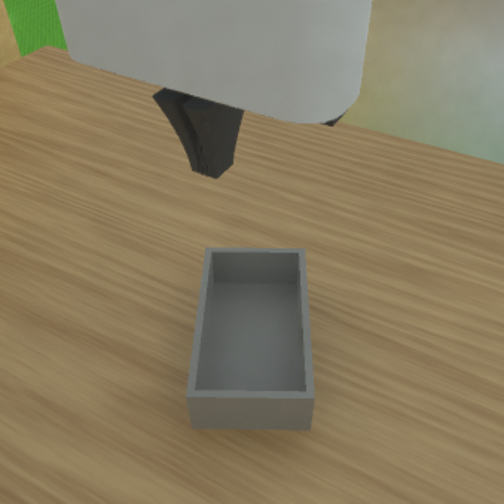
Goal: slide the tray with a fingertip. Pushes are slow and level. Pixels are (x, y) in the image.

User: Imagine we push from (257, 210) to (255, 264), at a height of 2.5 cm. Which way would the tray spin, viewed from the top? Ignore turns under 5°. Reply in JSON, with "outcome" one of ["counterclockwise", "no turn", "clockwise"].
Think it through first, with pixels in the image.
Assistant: In the image, it goes mostly down.
The center of mass is at (253, 334). Projected to the push's height, it's at (253, 320).
The push's line passes through the center of mass.
Pushing down, through the center of mass, slides it with almost no turn.
Answer: {"outcome": "no turn"}
